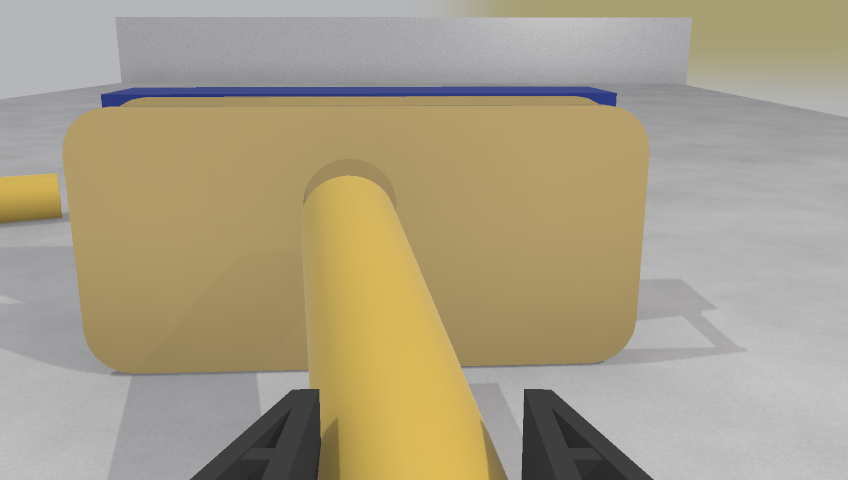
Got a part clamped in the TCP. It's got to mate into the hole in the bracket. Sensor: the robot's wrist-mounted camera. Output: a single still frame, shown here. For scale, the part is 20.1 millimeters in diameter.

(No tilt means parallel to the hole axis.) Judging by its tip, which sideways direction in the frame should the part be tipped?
Right
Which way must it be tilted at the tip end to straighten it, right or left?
right
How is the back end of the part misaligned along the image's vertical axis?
Tilted down
